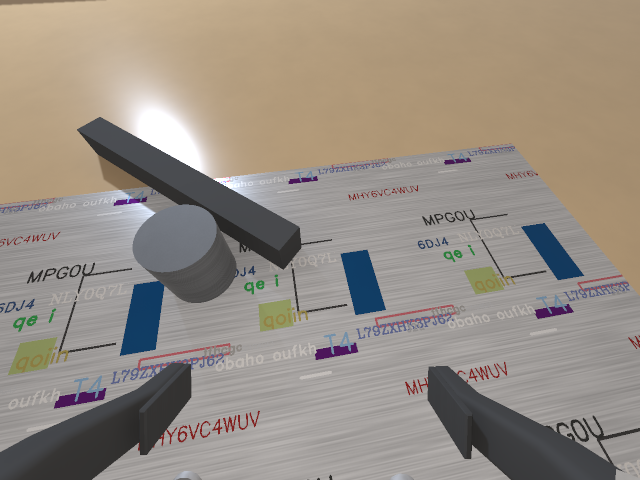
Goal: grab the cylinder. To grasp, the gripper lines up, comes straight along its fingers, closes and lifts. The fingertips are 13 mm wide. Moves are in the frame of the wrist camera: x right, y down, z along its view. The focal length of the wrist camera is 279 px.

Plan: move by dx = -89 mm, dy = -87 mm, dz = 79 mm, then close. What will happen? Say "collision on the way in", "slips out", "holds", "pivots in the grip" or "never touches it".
never touches it

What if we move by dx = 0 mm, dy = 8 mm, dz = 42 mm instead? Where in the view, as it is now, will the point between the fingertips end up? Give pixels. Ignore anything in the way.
(312, 355)

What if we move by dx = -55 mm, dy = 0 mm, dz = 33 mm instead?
(200, 347)

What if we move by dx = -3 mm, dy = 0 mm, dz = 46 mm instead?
(306, 338)

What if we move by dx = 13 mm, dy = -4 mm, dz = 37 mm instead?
(336, 337)

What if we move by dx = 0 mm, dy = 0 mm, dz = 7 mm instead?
(310, 372)

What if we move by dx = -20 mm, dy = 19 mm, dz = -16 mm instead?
(245, 468)

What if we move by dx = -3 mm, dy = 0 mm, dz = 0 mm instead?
(300, 381)

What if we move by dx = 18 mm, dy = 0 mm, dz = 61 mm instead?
(343, 329)
